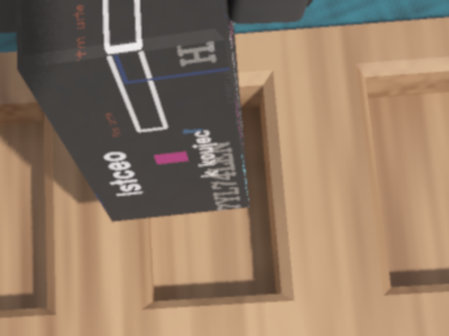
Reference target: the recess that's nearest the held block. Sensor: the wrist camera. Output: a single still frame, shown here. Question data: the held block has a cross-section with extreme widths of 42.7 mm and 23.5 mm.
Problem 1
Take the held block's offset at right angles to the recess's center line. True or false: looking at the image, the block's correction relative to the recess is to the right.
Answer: True
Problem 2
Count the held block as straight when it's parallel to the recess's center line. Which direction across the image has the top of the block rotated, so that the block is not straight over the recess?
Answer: Left
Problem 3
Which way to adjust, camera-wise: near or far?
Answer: Near.
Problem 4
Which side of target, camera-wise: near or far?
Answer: Far.
